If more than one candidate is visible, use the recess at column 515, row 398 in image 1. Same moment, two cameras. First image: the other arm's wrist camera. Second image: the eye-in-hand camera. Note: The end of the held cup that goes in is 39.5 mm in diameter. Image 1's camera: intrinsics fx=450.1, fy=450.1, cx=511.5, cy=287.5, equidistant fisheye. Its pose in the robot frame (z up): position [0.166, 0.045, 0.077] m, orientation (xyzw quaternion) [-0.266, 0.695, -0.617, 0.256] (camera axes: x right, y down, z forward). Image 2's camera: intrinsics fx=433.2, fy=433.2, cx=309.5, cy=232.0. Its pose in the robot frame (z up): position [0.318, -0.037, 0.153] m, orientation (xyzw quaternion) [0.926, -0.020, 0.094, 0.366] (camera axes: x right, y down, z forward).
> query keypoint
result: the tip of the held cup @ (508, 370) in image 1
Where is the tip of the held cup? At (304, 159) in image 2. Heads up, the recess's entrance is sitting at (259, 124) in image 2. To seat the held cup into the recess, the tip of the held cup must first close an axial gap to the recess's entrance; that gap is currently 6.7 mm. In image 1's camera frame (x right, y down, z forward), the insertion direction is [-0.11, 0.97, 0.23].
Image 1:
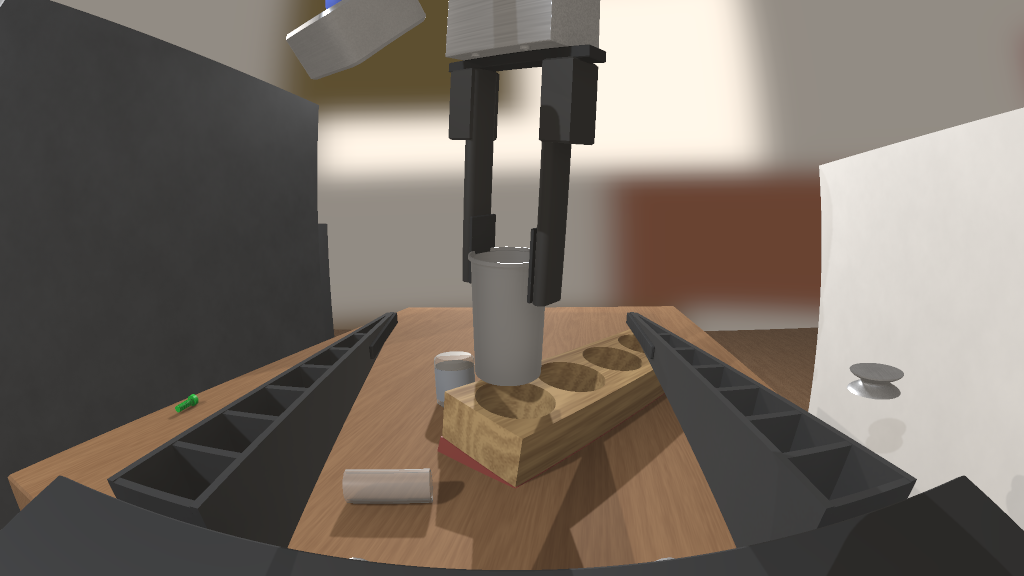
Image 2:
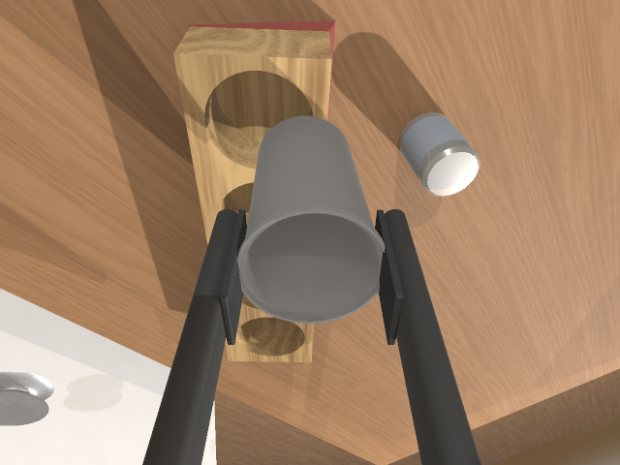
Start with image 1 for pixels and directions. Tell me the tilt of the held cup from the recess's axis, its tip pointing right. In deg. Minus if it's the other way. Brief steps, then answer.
Tip at (508, 370)
50 mm back along its center line: (508, 290)
If it were straight, that would be at (517, 290)
The difference has a component of 8.4 px left
At about 1.77 px/mm, that's 8.4 / 1.77 = 4.7 mm
Its tail end leans asin(4.7 / 50) = 5° that way, so its tip points right
So: +5
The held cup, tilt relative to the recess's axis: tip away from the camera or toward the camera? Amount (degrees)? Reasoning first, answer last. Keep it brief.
If it were straight, the held cup would be seen about 66° from end-on
It's seen about 64° from end-on
Its tail end leans 66 - 64 = 2° toward the camera, so its tip points away from the camera
So: 2 degrees away
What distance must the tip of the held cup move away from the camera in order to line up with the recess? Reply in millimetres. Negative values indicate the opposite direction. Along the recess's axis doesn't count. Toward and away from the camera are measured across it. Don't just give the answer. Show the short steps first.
Image 1: tip at (508, 370), recess at (515, 398)
Image 2: tip at (304, 159), recess at (259, 124)
Let g be the gap along the axis, d the offset away from image 1's camera, and s the offset to the right in image 1
s ≈ -6.4 mm
In image 1 it looks 16.0 mm out along the axis: 0.89 g + 0.46 d + 0.01 s = 16.0
In image 2 it looks 21.1 mm across the axis (right is positive): 0.79 d - 0.62 s = 21.1
Solving: g = 6.8 mm, d = 21.7 mm
So: -21.7
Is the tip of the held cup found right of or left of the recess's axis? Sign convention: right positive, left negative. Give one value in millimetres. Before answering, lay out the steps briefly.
Tip at (508, 370), recess at (515, 398)
Gap along the axis ≈ 6.7 mm
Pushed straight in, it lands at (506, 380)
Its miss has a component of 10.9 px left
Scale that way ≈ 1.72 px/mm
Offset = 10.9 / 1.72 = 6.3 mm
So: -6.3
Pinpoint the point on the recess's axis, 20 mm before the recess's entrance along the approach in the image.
(519, 366)
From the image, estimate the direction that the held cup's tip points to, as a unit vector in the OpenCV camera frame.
[-0.01, 0.96, 0.28]
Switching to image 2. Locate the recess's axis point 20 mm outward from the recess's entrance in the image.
(255, 150)
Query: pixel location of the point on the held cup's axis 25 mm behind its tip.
(306, 190)
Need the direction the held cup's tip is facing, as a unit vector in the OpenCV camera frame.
[-0.05, -0.61, 0.79]
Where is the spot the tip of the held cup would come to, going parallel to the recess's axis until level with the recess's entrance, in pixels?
(304, 151)
